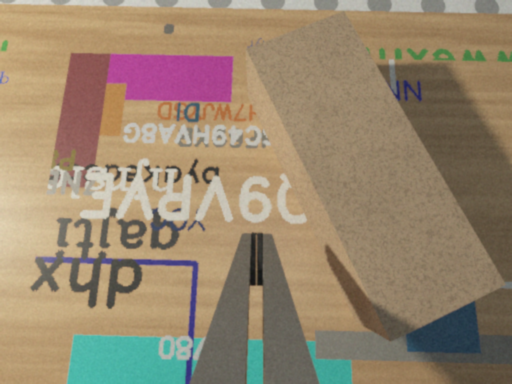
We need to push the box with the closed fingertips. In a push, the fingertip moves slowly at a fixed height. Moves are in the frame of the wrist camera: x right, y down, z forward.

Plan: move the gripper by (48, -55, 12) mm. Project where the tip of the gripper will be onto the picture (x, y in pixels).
(360, 116)

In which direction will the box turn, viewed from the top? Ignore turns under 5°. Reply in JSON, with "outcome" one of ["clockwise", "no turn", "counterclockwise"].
{"outcome": "clockwise"}
